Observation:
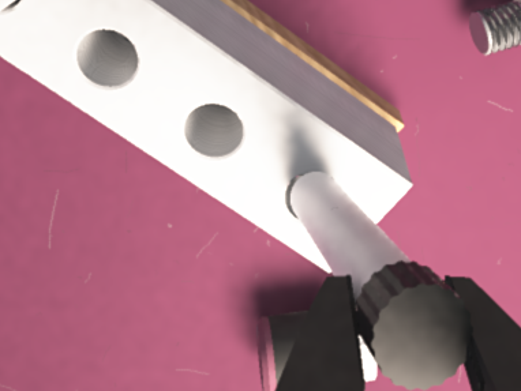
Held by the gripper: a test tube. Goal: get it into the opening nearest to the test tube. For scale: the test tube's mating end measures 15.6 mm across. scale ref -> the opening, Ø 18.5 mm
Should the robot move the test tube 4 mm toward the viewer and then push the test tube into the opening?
No. That move goes the wrong way. Tilt the test tube's back end 13 deg to the left and 16 deg away from the viewer, pivoting on its tip. Shift the test tube 4 mm away from the viewer. Then slide it straight in.
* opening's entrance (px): (313, 199)
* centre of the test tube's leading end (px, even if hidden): (314, 195)
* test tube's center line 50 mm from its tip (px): (363, 259)
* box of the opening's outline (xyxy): [284, 174, 343, 225]
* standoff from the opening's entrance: 4 mm
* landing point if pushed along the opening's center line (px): (314, 189)
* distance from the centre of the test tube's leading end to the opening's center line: 4 mm
